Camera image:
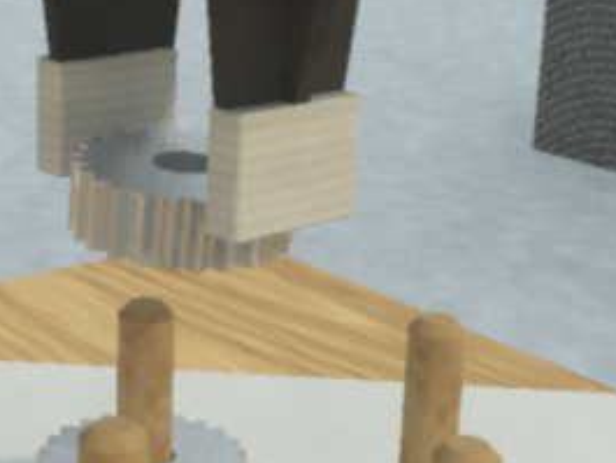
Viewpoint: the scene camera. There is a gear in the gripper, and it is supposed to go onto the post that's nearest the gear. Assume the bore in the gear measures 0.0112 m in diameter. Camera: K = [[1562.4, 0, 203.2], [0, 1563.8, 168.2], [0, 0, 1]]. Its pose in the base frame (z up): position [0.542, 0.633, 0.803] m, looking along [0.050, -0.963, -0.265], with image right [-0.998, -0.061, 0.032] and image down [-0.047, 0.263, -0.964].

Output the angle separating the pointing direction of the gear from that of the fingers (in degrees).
4°

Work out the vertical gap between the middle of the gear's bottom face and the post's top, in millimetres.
15.4 mm

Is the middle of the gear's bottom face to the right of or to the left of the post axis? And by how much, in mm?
right, 5.2 mm

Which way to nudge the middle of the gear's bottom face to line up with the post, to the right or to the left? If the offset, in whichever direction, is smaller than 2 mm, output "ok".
left

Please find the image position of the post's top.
(146, 302)

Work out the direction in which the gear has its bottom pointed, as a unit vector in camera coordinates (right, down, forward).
[-0.08, 0.94, 0.32]

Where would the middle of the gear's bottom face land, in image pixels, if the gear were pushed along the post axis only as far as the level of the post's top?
(177, 318)

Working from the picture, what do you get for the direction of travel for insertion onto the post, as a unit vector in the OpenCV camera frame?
[-0.03, 0.96, 0.26]

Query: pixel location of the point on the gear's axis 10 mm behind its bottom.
(184, 172)

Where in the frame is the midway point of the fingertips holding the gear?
(188, 191)

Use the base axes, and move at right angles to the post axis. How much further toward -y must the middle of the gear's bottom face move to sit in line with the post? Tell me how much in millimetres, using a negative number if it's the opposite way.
6.7

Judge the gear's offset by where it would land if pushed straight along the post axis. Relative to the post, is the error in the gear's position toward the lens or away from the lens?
Toward the lens

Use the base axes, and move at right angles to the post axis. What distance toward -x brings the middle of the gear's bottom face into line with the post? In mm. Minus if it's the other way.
-5.7

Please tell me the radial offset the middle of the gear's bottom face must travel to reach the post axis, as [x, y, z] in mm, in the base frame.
[5.7, -6.7, 0.0]

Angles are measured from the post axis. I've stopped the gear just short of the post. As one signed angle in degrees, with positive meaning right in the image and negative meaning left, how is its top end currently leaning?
3°

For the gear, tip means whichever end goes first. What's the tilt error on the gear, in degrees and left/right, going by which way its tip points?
3° left

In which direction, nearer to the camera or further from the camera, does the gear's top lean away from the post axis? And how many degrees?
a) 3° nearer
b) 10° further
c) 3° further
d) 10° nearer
a

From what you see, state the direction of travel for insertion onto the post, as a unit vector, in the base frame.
[0.00, 0.00, -1.00]

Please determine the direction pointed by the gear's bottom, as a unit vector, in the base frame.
[0.06, -0.05, -1.00]

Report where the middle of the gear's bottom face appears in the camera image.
(179, 230)
